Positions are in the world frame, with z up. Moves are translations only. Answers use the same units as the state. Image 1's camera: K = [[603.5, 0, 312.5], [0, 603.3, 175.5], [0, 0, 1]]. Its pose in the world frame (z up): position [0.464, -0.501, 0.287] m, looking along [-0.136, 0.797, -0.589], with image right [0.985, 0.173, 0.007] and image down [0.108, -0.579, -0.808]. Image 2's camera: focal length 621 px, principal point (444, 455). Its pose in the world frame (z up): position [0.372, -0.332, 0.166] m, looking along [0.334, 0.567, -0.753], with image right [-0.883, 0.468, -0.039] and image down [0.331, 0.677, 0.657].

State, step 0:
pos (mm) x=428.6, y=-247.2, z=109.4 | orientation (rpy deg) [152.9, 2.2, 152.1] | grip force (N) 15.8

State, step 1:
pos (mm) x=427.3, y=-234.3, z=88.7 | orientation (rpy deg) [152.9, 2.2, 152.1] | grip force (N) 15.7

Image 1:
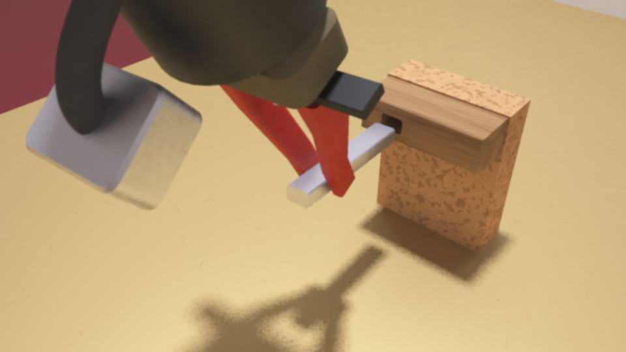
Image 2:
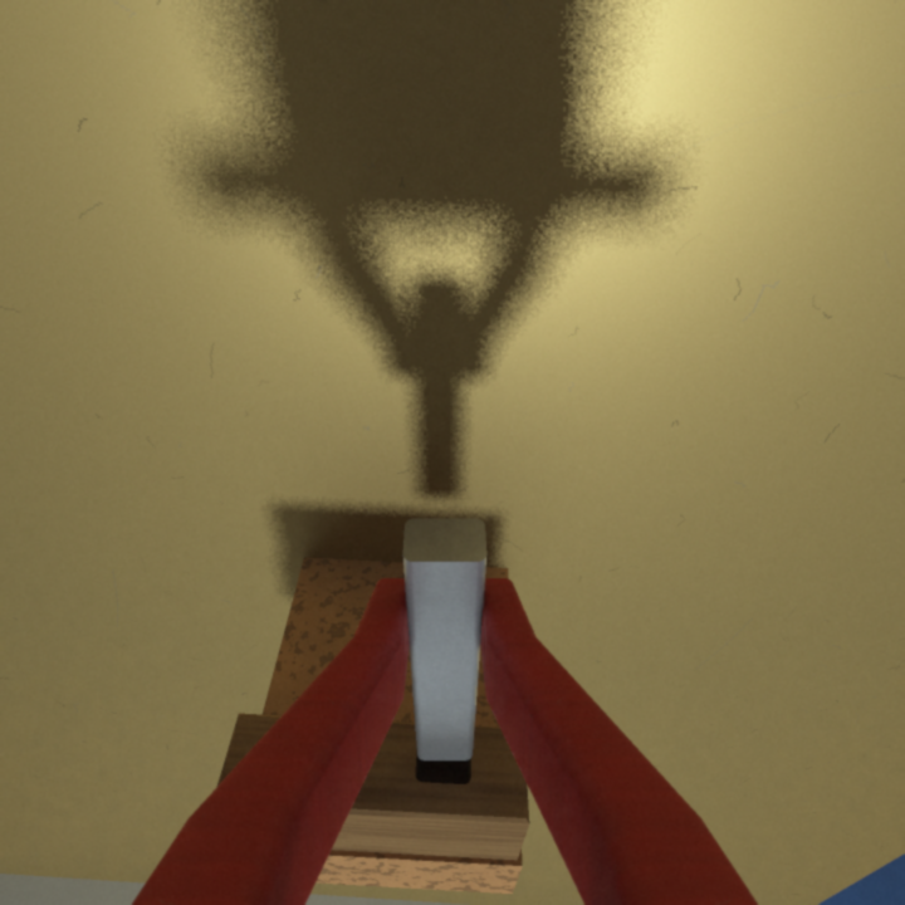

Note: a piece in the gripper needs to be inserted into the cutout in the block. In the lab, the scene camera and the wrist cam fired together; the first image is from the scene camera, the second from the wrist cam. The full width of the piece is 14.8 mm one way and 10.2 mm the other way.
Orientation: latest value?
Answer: [152.9, 2.2, 152.1]
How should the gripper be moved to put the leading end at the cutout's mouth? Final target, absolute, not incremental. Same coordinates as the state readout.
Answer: x=431.0, y=-227.9, z=91.5
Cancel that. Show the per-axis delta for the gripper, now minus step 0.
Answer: x=-1.3, y=12.9, z=-20.7
